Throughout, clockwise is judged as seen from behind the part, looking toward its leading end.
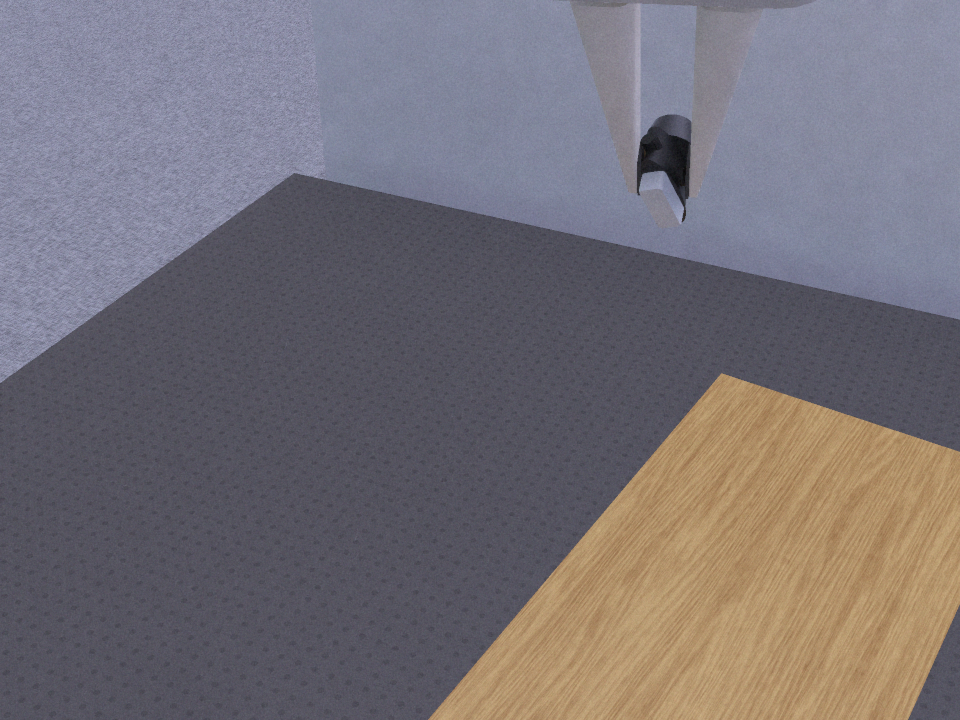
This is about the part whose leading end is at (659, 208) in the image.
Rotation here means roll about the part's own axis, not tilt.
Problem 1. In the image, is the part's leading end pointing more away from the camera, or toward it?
toward
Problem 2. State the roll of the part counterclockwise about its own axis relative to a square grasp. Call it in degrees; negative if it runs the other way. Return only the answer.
-21
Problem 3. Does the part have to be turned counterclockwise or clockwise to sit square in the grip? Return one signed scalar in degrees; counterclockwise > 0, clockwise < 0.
21
